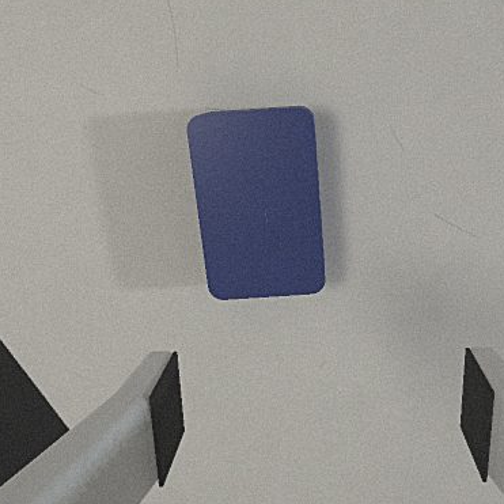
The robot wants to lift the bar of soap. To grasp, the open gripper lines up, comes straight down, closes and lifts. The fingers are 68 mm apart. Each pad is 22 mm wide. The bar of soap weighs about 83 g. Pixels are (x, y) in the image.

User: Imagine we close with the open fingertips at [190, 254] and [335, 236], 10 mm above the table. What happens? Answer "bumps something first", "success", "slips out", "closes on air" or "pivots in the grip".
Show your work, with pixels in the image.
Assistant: Way in: clear.
The fingers overlap it by 14 mm from their tips.
Width at the pads: 54 mm
Once gripped, the pads press on it head-on.
Weight: about 83 g
Center of mass: [261, 203], 21 mm horizontally from the middle of where it's gripped
The pads can hold that.
Answer: success
